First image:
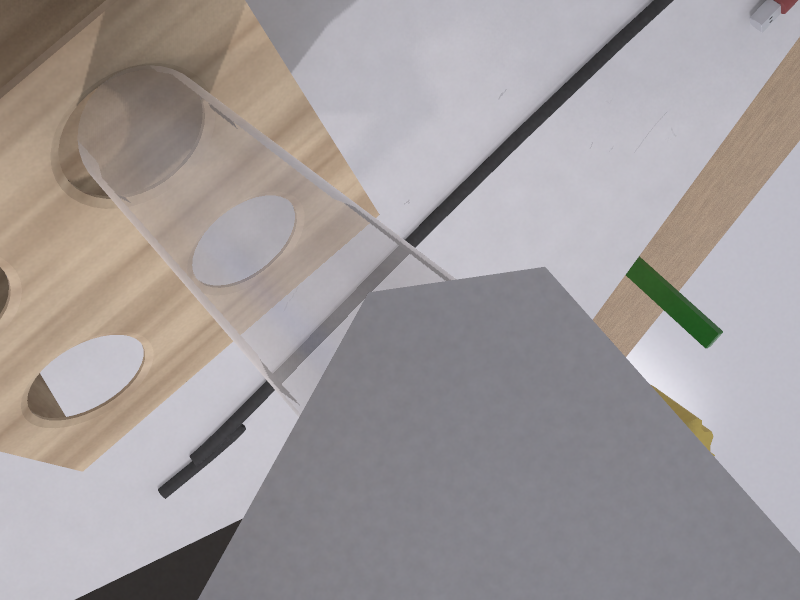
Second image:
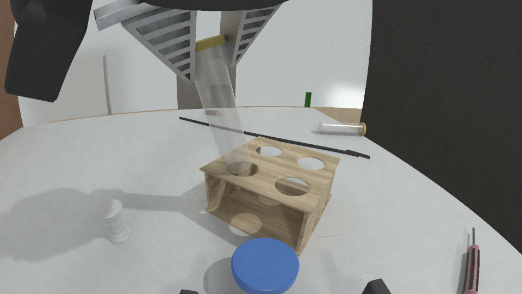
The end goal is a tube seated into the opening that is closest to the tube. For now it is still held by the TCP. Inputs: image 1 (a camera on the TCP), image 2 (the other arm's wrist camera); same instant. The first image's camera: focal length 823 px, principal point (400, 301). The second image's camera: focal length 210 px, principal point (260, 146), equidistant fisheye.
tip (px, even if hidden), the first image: (146, 132)
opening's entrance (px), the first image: (137, 140)
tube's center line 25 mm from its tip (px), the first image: (210, 192)
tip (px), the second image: (238, 165)
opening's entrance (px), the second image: (243, 167)
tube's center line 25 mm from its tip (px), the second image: (230, 140)
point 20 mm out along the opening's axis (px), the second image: (243, 146)
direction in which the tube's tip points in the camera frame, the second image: [0.18, 0.80, 0.57]
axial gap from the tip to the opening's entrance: 3.3 mm
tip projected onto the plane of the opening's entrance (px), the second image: (238, 168)
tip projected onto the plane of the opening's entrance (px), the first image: (137, 120)
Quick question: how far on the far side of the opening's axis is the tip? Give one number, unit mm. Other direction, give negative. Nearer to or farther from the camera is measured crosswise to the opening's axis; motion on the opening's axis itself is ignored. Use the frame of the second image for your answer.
-1.5
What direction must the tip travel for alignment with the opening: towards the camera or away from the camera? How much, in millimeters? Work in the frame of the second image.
1.5 mm away
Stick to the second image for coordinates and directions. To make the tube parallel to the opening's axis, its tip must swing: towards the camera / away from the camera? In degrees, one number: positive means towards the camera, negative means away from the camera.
11
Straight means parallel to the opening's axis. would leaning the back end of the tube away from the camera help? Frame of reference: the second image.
yes
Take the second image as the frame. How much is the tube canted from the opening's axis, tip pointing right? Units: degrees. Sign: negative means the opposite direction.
14
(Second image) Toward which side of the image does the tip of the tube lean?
Right
